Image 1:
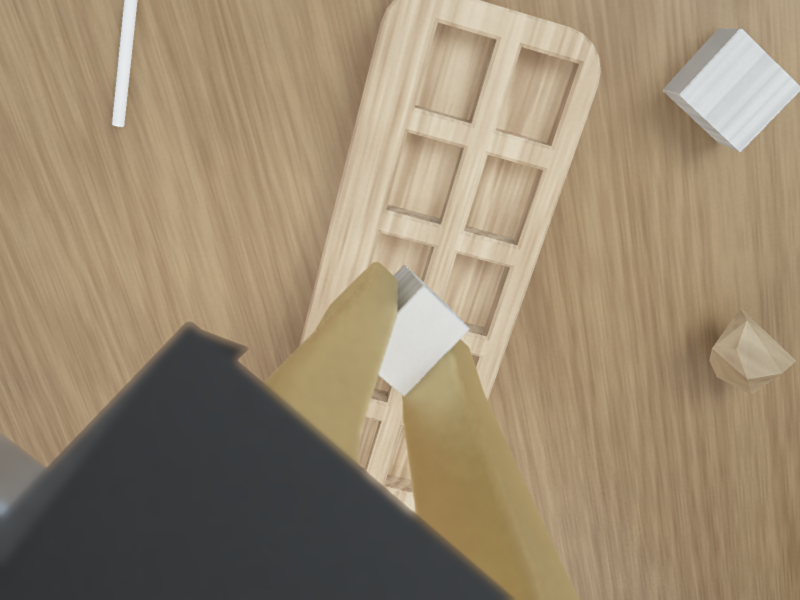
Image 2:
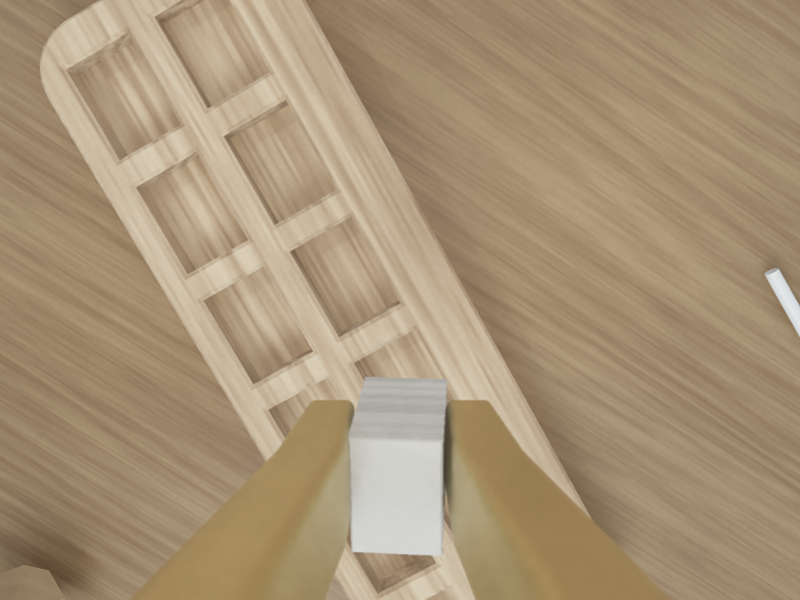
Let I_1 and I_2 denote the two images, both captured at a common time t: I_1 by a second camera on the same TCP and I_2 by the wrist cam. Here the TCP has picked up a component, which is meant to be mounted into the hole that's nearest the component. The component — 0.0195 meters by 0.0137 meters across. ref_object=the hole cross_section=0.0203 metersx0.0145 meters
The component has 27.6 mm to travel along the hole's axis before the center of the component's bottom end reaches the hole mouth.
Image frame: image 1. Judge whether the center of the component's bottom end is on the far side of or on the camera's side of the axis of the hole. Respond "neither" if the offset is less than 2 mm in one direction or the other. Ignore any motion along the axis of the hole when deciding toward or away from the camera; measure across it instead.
neither

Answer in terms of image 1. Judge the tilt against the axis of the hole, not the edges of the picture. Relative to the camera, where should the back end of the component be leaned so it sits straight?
Away from the camera

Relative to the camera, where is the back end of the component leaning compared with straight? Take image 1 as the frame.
Toward the camera

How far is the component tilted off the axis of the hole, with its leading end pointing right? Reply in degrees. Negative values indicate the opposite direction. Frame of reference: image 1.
-11

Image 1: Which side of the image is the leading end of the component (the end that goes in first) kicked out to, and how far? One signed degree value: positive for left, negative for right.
11°

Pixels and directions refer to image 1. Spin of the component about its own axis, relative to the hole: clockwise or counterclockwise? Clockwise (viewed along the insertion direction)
clockwise

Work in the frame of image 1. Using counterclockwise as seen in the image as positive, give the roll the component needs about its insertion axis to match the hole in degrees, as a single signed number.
29
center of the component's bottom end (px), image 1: x=395, y=314
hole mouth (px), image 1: x=396, y=276
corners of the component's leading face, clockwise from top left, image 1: x=403, y=263, x=445, y=302, x=387, y=363, x=344, y=326
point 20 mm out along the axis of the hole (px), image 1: x=395, y=303
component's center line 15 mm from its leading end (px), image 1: x=408, y=333
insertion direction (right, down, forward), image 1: [0.01, -0.34, 0.94]
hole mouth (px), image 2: x=408, y=389
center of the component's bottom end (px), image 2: x=406, y=428
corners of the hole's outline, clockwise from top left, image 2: x=353, y=363, x=414, y=330, x=462, y=414, x=401, y=446
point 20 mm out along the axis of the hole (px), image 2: x=407, y=416
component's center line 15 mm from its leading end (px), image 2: x=399, y=475
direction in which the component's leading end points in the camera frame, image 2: [0.08, -0.32, 0.94]
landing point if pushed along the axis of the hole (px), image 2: x=407, y=389
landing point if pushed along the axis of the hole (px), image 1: x=397, y=276
